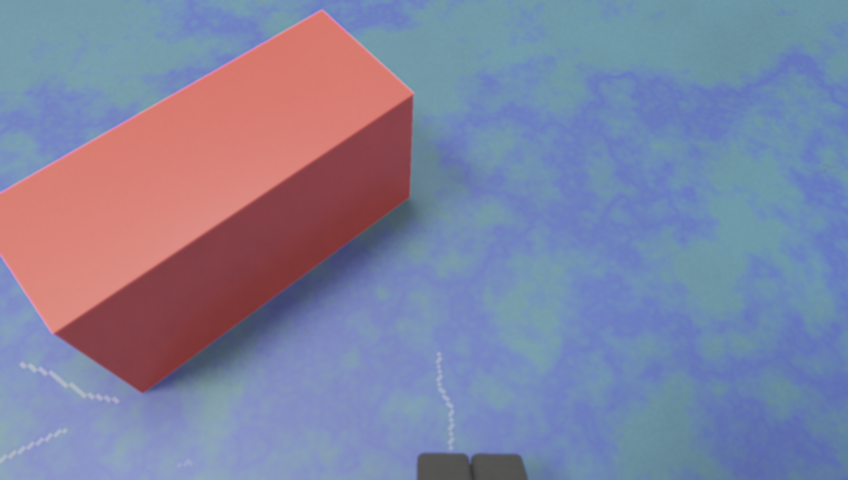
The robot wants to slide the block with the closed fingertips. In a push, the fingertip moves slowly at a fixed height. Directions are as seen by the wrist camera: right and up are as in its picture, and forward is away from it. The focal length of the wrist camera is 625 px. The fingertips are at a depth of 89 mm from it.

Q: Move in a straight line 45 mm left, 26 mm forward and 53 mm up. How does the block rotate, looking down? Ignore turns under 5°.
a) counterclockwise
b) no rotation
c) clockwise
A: a
